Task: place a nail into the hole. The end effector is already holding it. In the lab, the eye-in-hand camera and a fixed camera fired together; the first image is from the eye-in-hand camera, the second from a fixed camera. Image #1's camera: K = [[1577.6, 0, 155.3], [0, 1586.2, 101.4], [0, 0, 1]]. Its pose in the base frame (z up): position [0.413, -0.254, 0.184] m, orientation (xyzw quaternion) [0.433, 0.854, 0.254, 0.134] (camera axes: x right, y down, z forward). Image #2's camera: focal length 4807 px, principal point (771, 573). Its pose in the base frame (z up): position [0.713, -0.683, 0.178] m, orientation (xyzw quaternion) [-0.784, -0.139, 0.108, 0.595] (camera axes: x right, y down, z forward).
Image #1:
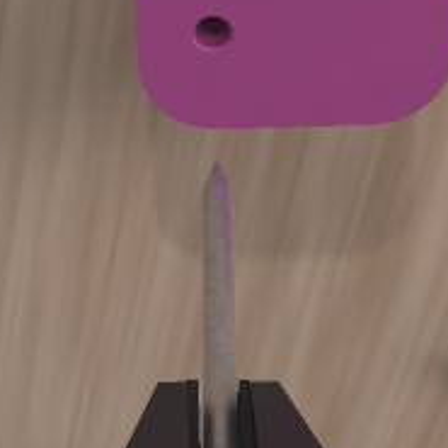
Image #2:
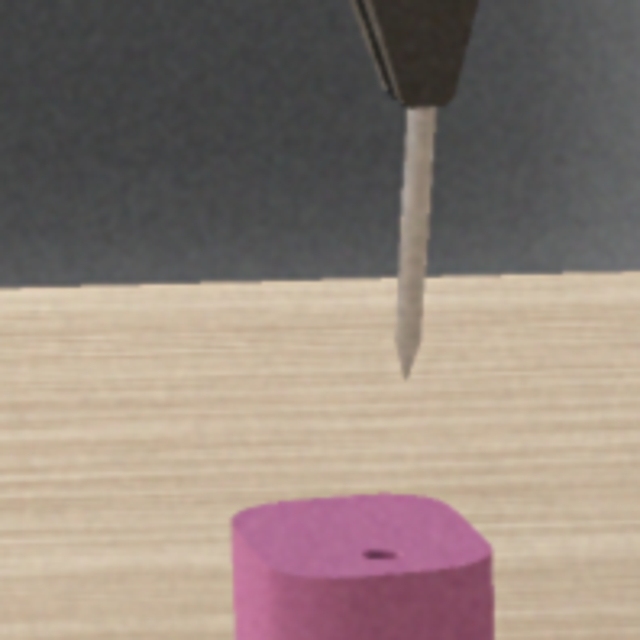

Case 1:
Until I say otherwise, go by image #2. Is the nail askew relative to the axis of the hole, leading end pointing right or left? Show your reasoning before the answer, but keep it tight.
Leading end at (405, 379)
20 mm back along its center line: (415, 208)
If it were straight, that would be at (401, 208)
The difference has a component of 14.4 px right
At about 8.83 px/mm, that's 14.4 / 8.83 = 1.6 mm
Its back end leans asin(1.6 / 20) = 5° that way, so its leading end points left
Final answer: left

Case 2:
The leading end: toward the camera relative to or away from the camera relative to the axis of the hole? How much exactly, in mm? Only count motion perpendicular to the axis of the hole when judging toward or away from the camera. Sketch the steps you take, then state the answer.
Image #2: leading end at (405, 379), hole at (382, 554)
Image #1: leading end at (216, 163), hole at (212, 33)
Let g be the gap along the axis, d the offset away from image #2's camera, and s the offset to the right in image #2
s ≈ 3.2 mm
In image #2 it looks 19.9 mm out along the axis: 0.96 g + 0.26 d = 19.9
In image #1 it looks -0.1 mm across the axis (right is positive): 0.97 d - 0.25 s = -0.1
Solving: g = 20.5 mm, d = 0.7 mm
Final answer: away, 0.7 mm
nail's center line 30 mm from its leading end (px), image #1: (219, 384)
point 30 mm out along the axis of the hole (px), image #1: (218, 193)
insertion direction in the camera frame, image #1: [0.01, -0.55, 0.83]
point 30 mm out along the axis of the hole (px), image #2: (375, 300)
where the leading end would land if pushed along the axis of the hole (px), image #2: (409, 551)
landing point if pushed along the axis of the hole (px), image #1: (212, 58)

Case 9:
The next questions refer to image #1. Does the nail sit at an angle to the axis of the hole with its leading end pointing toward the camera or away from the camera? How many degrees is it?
toward, 5°
